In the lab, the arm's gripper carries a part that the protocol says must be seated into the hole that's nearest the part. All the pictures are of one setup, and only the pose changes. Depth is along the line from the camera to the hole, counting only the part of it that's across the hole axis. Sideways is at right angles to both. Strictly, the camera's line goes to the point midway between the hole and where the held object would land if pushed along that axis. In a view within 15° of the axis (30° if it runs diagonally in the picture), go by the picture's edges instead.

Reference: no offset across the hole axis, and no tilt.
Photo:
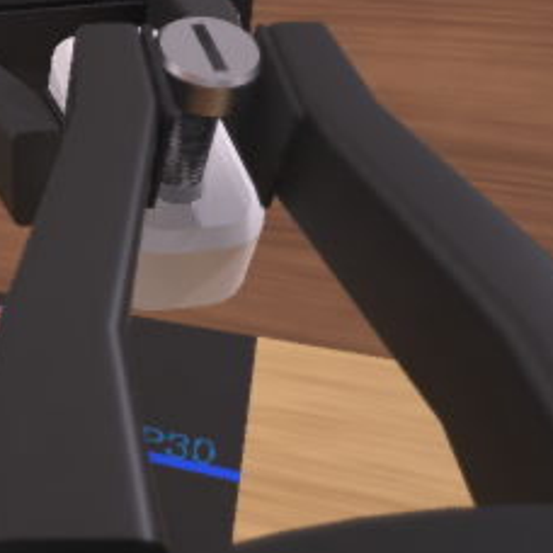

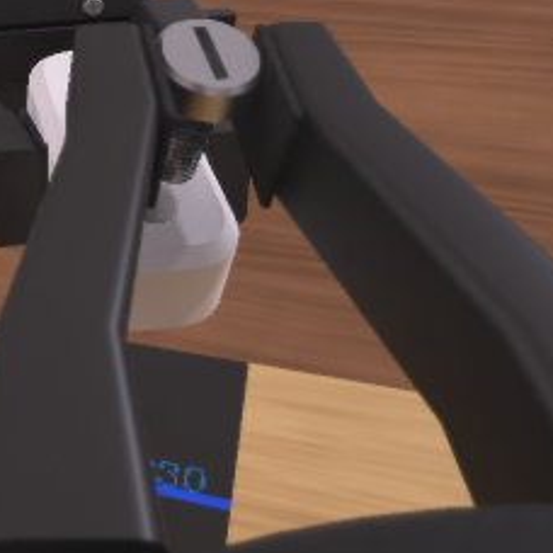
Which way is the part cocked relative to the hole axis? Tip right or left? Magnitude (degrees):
4° left
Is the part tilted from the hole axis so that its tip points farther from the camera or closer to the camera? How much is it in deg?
5° farther
